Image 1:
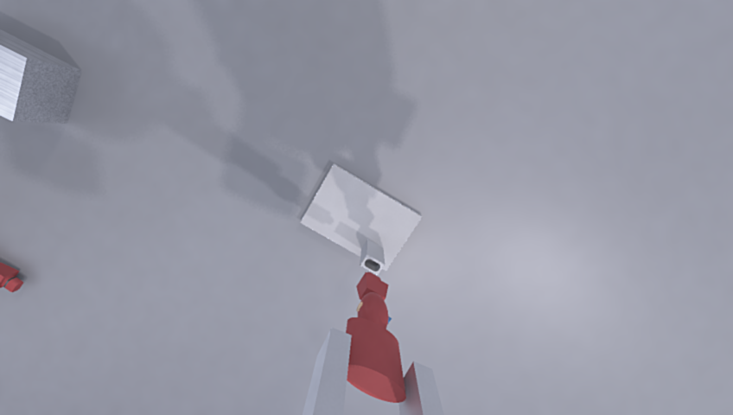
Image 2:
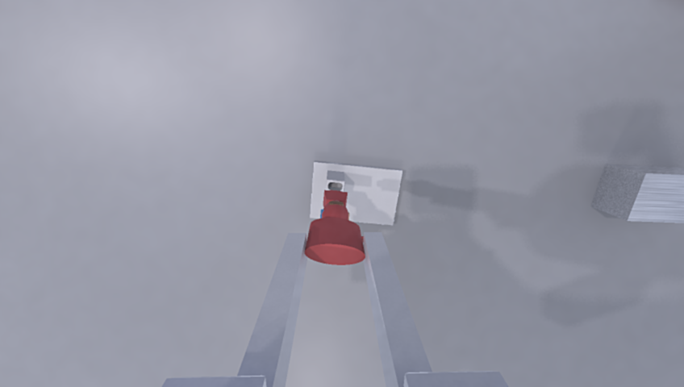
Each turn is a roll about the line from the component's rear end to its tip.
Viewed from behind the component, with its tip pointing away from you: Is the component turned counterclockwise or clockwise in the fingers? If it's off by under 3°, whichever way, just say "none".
Clockwise
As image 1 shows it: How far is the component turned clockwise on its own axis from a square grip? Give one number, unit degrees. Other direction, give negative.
6
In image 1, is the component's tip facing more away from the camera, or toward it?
Away
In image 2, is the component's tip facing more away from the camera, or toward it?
Away
